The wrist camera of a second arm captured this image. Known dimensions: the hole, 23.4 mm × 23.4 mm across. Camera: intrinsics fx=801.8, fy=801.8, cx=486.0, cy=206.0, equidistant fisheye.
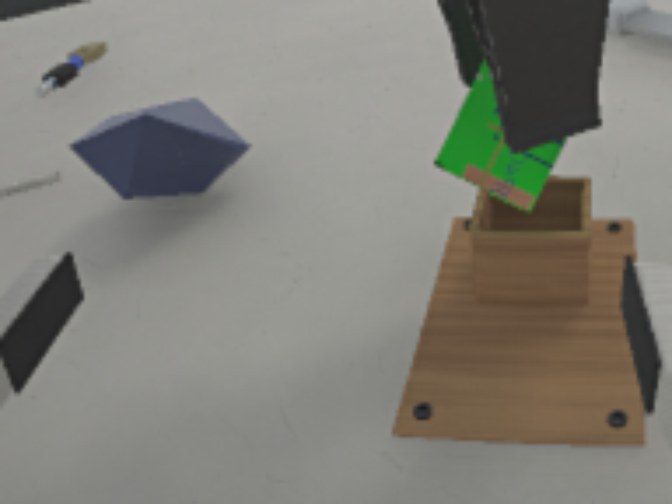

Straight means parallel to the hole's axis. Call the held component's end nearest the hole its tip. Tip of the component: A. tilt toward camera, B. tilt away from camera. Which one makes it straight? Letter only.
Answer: B

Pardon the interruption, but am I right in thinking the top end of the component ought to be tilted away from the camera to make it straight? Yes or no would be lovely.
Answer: No

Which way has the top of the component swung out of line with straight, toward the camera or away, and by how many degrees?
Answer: Away from the camera, 18°

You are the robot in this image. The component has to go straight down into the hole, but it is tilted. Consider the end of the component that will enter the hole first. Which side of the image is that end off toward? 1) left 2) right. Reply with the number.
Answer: 1

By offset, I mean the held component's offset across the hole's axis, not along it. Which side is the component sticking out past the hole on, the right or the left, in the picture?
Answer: left

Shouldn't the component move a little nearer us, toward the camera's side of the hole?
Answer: No

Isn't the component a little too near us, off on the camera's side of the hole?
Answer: Yes

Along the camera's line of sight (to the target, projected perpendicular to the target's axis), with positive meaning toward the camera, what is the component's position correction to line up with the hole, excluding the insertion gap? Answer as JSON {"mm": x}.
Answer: {"mm": -11.0}
